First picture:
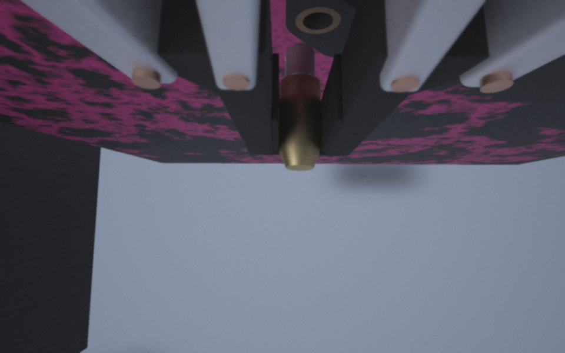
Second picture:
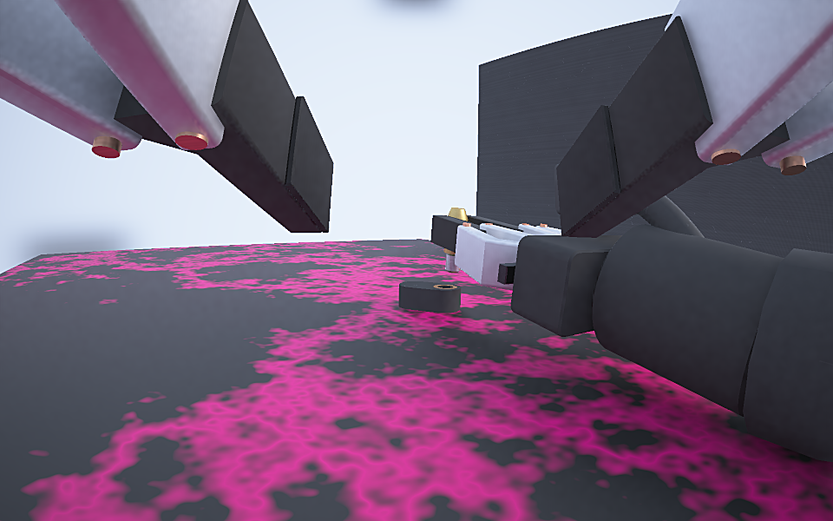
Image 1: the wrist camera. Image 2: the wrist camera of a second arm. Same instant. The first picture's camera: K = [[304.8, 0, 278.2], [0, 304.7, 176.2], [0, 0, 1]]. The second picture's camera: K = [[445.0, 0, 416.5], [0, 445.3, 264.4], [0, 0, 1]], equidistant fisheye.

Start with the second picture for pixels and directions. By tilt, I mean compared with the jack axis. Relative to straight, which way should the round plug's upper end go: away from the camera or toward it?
Its upper end should go away from the camera.
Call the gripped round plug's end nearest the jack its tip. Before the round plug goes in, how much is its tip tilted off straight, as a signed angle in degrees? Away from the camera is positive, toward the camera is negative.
+5°
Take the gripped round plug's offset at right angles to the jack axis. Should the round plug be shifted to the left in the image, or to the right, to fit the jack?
It should be shifted to the left.
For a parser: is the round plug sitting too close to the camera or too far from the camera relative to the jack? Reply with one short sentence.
It is too far from the camera.
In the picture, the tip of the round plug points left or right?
left
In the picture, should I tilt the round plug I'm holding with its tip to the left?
No
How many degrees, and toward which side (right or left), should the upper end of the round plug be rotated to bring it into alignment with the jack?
3° to the left
